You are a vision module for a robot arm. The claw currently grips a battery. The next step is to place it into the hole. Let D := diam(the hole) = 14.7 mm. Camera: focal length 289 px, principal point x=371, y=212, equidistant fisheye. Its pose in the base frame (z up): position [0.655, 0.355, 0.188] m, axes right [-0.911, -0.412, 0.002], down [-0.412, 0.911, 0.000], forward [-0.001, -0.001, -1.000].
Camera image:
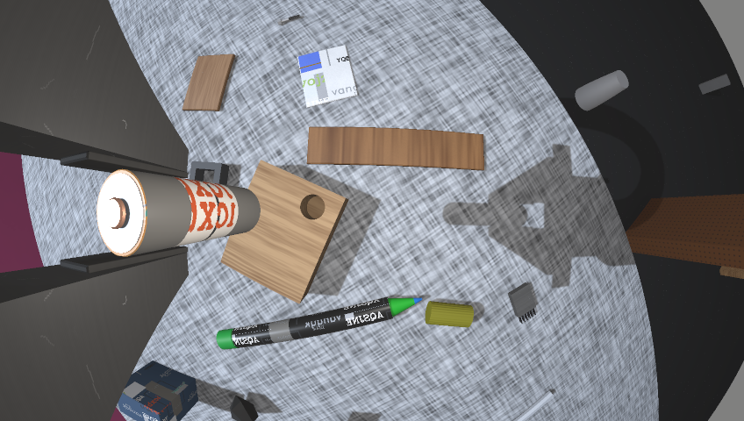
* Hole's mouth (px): x=312, y=207
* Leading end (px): x=240, y=210
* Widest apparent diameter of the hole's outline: 25 px
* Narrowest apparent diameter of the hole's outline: 25 px
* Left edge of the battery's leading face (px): x=221, y=210
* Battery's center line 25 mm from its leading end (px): x=196, y=211
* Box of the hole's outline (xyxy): [300, 194, 324, 219]
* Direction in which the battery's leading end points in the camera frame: [0.00, -0.02, 1.00]
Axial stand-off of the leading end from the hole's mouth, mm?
Hard to tell from nearly end-on: roughly 67 to 85 mm. A side view would settle it.
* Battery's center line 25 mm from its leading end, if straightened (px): x=196, y=209
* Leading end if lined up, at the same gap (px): x=260, y=202
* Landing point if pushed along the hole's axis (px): x=300, y=211
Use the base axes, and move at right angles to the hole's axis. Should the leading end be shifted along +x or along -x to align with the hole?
-x
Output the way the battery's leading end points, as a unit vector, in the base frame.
[0.01, -0.01, -1.00]
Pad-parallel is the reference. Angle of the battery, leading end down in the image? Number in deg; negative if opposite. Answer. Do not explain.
-1
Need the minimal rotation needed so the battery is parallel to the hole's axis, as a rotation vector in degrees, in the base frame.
[1, 0, 0]
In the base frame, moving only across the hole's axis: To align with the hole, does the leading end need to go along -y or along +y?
-y
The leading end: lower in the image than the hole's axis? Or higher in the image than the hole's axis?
Lower
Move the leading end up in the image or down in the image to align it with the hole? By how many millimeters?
2 mm up
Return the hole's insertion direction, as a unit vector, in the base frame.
[0.00, 0.00, -1.00]
